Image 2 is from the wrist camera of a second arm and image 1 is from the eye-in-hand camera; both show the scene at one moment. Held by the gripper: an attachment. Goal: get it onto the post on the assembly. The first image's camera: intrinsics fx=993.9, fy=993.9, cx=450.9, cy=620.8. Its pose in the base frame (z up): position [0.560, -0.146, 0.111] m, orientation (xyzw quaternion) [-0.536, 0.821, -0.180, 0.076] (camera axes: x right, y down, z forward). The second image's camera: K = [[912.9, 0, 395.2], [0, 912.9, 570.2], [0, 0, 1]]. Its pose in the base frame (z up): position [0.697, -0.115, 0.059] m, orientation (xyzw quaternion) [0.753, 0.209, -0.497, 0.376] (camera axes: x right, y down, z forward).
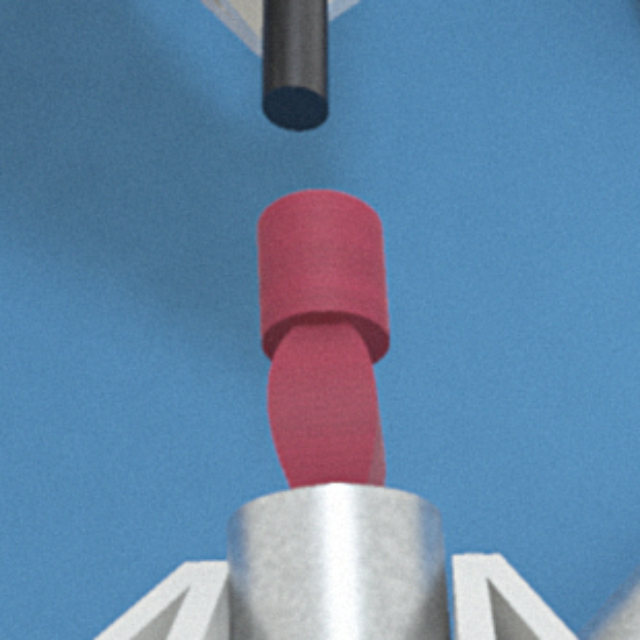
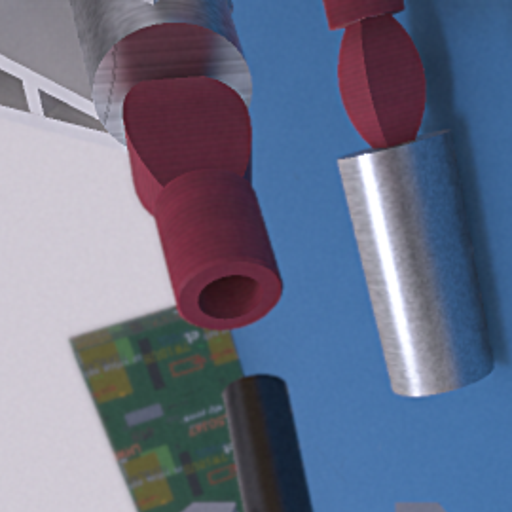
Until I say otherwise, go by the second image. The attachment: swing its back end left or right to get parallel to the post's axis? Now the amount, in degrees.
Right, 4°

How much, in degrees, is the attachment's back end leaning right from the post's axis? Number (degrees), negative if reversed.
-4

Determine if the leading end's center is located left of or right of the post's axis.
Left

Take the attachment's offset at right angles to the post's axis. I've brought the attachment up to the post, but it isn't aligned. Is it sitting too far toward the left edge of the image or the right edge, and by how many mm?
The left edge, 1 mm

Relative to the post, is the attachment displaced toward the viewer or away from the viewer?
Away from the viewer

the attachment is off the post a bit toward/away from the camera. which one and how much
away, 2 mm

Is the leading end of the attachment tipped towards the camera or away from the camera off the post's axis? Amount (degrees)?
Towards, 2°

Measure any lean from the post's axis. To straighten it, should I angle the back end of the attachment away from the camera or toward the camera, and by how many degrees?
Toward the camera, 2 degrees

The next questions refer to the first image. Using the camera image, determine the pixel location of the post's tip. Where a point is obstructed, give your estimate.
[295, 109]

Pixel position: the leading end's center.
[320, 228]

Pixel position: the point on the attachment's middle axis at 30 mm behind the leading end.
[337, 566]

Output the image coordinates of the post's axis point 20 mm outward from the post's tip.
[296, 322]

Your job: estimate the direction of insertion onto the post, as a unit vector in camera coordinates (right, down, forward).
[-0.03, -0.98, 0.18]

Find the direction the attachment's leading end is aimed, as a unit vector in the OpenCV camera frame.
[-0.08, -0.97, 0.24]

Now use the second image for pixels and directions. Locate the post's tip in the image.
[255, 391]

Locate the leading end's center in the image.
[230, 297]

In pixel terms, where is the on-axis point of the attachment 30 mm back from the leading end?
[168, 72]

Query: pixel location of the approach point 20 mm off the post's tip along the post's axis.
[220, 212]

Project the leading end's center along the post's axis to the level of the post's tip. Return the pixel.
[251, 403]

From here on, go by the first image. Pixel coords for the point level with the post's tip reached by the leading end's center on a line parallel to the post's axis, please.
[319, 105]

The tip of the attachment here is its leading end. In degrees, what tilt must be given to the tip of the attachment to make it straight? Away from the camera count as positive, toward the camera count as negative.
-4°
